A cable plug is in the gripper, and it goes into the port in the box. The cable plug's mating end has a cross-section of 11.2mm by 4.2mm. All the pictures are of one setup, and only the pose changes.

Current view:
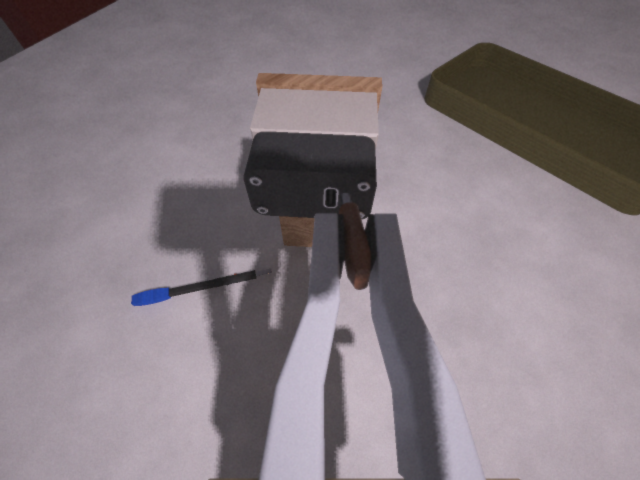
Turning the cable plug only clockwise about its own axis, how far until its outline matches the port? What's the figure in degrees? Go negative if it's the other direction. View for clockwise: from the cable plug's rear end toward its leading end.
0

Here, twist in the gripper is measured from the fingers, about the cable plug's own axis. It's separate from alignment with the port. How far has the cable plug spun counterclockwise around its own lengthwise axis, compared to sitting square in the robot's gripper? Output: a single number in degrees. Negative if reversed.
0
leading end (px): [344, 204]
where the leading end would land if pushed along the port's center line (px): [345, 187]

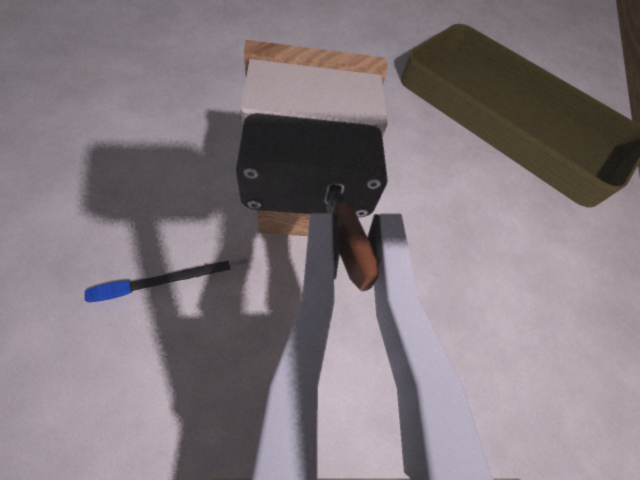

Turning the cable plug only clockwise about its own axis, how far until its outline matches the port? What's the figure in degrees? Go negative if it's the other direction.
-3

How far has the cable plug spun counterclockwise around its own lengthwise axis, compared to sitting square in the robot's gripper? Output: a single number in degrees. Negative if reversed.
-9
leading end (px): [332, 199]
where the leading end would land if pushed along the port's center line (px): [332, 197]

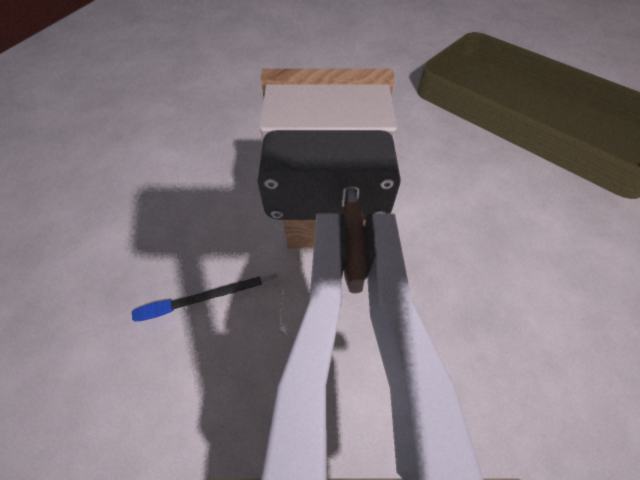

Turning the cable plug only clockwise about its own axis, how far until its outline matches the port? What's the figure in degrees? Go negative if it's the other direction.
2

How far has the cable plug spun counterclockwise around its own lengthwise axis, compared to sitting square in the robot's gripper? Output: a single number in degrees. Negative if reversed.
2
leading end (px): [350, 197]
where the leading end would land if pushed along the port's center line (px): [350, 191]

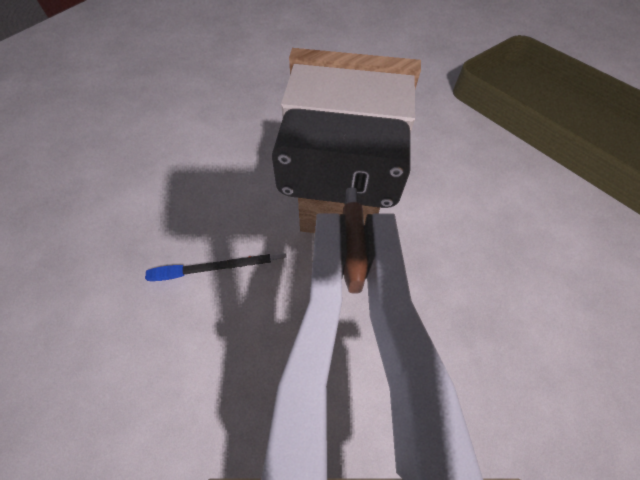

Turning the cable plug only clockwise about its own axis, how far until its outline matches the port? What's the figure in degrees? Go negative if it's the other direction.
1

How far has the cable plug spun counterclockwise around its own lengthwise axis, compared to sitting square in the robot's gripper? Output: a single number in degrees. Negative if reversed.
0
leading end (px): [350, 196]
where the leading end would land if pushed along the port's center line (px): [353, 175]

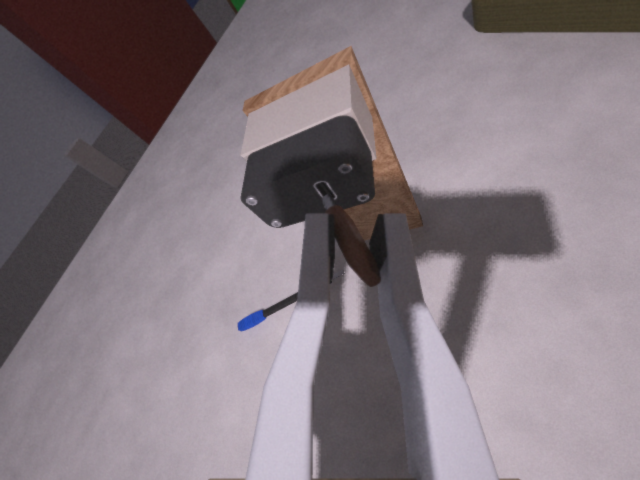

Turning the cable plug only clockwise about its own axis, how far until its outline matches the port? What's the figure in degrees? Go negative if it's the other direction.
3

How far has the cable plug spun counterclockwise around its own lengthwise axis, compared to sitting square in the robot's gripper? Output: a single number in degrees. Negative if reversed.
32
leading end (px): [331, 203]
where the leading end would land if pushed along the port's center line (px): [330, 185]

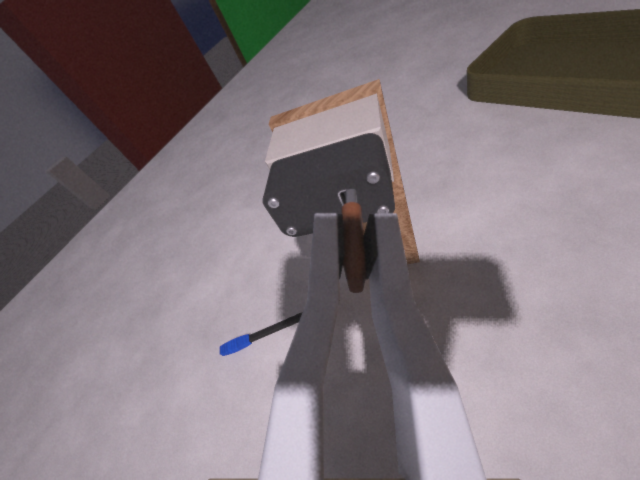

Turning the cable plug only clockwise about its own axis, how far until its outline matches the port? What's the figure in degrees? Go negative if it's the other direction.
-11

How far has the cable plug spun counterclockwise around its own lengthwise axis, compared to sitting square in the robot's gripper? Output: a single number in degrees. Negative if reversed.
10
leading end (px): [351, 198]
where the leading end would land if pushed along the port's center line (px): [351, 185]

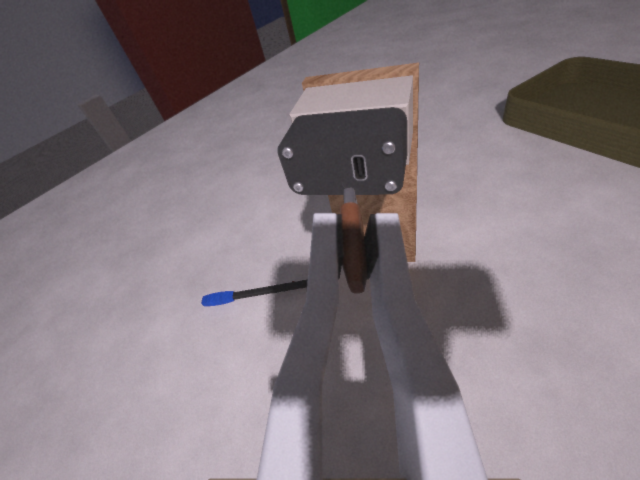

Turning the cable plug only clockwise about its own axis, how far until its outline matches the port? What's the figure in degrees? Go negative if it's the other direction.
1

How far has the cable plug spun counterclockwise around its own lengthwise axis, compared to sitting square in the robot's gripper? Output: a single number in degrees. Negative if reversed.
14
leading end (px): [350, 196]
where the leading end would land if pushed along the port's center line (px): [359, 164]

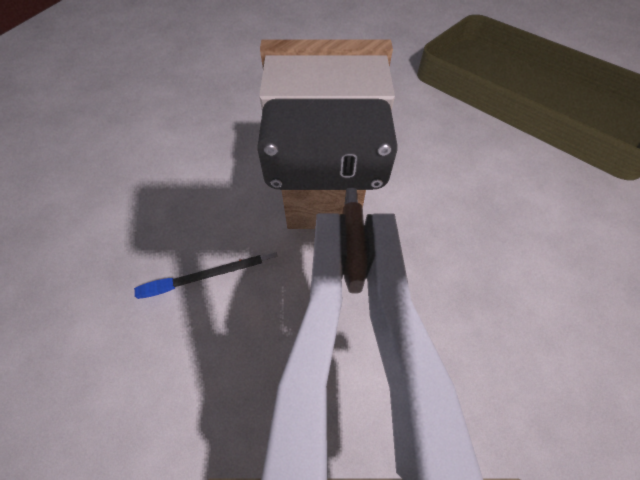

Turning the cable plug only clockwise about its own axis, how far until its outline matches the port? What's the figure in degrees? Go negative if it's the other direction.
0

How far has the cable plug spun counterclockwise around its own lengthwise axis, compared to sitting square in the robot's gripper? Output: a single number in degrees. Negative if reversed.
0
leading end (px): [350, 196]
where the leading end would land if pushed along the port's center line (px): [348, 166]
